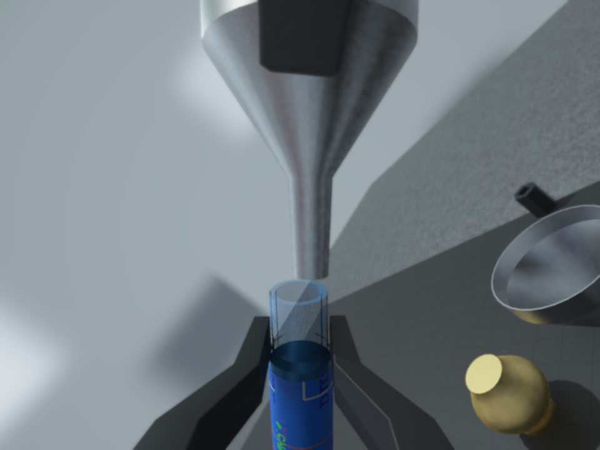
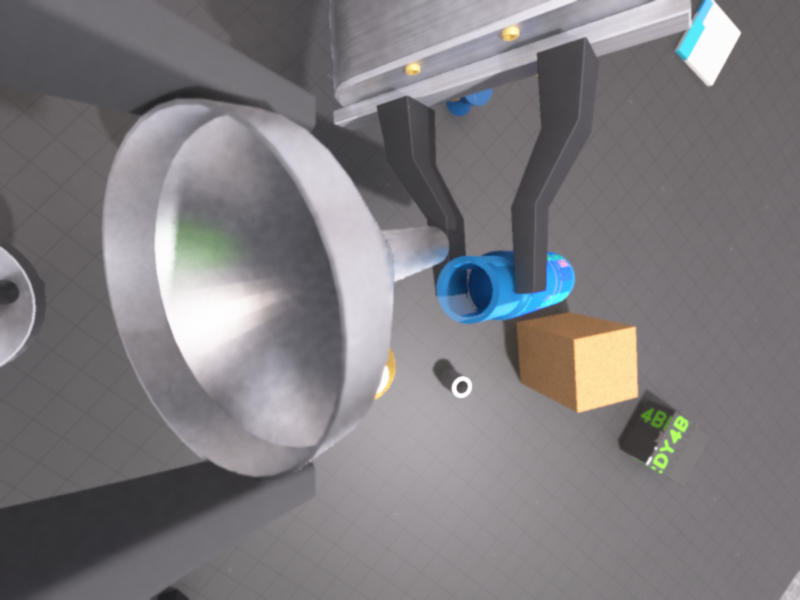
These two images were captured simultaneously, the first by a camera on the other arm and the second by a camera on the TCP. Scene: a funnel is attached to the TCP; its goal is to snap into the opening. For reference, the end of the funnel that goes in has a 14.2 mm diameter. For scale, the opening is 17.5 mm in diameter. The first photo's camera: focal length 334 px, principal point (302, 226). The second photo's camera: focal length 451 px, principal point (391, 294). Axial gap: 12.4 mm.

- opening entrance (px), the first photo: (298, 291)
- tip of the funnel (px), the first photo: (310, 275)
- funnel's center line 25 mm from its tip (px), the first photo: (310, 197)
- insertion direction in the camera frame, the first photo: [0.02, 0.97, 0.25]
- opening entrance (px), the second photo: (466, 290)
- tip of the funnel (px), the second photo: (432, 245)
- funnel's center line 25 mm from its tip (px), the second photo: (384, 257)
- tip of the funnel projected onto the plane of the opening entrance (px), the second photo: (450, 246)
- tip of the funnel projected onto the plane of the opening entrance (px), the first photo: (311, 310)

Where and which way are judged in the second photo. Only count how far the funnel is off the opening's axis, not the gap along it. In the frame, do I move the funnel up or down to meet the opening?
down

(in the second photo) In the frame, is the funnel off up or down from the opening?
up

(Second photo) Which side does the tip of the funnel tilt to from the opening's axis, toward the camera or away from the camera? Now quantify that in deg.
1° toward

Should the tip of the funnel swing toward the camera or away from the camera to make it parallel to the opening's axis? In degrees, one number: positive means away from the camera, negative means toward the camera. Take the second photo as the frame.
+1

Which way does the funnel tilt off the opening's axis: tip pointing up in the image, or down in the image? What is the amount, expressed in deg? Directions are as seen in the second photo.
8° up

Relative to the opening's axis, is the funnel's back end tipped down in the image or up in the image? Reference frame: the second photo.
down

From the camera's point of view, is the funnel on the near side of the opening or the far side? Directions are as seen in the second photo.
The far side.

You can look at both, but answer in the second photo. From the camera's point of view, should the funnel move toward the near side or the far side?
Toward the near side.

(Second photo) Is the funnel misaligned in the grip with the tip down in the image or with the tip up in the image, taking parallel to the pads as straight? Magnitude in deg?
12° up

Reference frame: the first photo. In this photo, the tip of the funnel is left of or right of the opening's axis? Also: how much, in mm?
4 mm right
